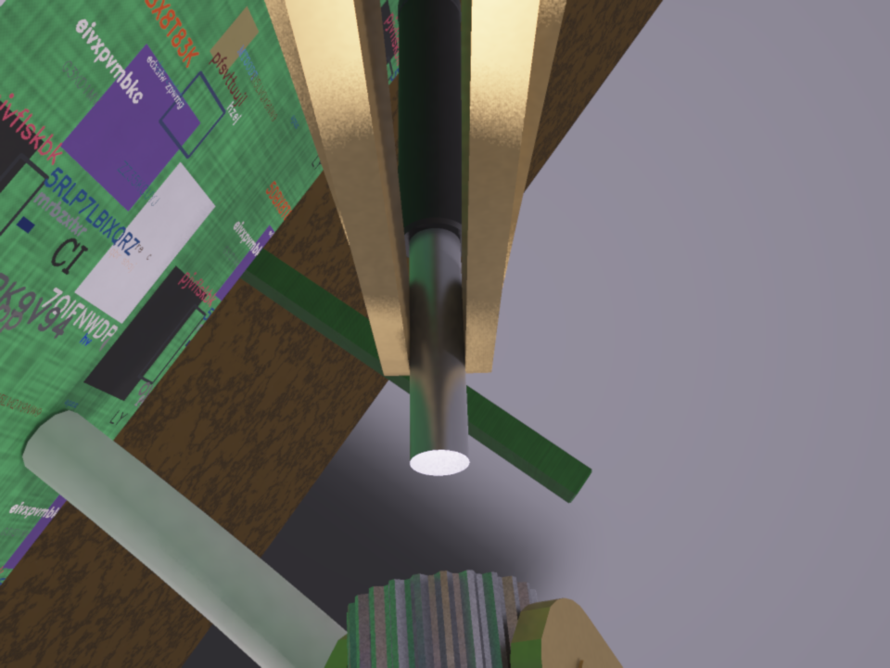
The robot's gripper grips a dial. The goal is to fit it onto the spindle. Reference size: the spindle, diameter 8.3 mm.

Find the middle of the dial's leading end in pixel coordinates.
(442, 605)
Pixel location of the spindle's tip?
(439, 463)
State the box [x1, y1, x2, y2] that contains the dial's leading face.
[354, 573, 529, 634]
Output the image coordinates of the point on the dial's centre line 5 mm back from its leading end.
(445, 645)
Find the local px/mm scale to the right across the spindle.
7.2
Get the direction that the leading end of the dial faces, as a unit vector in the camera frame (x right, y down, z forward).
[-0.08, -0.81, 0.58]
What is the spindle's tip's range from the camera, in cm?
12.8 cm
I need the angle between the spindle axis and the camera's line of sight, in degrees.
65°
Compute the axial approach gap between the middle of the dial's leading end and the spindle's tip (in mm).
19.9 mm
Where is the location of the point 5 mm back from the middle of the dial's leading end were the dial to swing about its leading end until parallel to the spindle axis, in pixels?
(443, 646)
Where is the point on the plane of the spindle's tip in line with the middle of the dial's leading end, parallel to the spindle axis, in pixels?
(439, 463)
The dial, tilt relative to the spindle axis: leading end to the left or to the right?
left
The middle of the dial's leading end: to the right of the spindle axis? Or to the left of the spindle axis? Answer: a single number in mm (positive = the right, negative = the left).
-0.1
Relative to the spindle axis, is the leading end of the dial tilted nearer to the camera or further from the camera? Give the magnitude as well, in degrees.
further, 2°
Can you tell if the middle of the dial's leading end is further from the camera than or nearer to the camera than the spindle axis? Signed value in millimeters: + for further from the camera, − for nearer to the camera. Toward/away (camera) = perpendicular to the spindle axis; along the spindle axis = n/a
0.0
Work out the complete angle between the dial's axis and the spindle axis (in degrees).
4°
